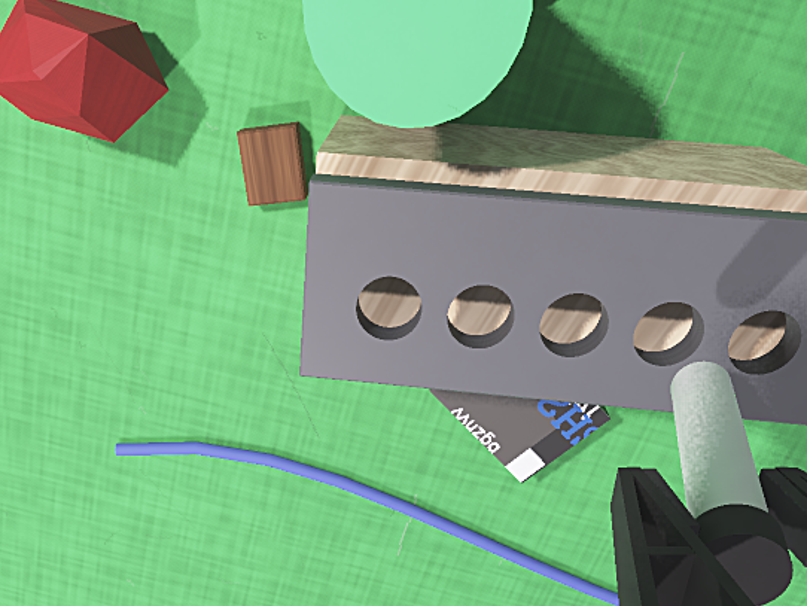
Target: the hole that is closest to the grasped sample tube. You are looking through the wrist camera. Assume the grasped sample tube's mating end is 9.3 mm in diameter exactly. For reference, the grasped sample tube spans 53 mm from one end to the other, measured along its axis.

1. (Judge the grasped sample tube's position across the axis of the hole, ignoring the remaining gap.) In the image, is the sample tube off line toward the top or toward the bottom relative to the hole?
Toward the bottom

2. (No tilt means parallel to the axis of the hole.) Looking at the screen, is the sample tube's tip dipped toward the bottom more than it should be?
No

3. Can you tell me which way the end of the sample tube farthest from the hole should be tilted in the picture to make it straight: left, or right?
Right

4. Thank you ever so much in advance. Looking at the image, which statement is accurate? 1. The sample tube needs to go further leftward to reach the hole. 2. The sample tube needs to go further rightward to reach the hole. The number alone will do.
1
